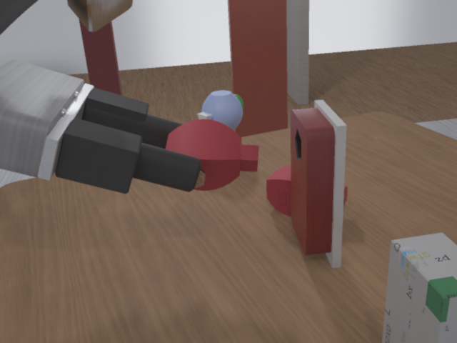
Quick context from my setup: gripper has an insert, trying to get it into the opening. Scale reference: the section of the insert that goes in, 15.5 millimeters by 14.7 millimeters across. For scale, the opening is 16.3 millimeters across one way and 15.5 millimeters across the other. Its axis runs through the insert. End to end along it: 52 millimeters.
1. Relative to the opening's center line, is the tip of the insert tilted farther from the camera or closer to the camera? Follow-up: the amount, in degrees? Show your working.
If it were straight, the insert would be seen about 83° from end-on
It's seen about 89° from end-on
Its rear end leans 89 - 83 = 6° farther from the camera, so its tip points closer to the camera
Answer: Closer, 6°
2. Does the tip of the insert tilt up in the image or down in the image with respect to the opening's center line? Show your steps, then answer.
Tip at (258, 158)
30 mm back along its center line: (206, 155)
If it were straight, that would be at (205, 162)
The difference has a component of 7.3 px up in the image
At about 1.75 px/mm, that's 7.3 / 1.75 = 4.2 mm
Its rear end leans asin(4.2 / 30) = 8° that way, so its tip points down in the image
Answer: Down
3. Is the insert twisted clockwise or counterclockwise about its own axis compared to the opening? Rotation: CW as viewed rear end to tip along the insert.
Clockwise
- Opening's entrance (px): (298, 145)
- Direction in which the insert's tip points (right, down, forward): [1.00, 0.06, -0.03]
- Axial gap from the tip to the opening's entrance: 20.6 mm
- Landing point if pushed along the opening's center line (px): (293, 155)
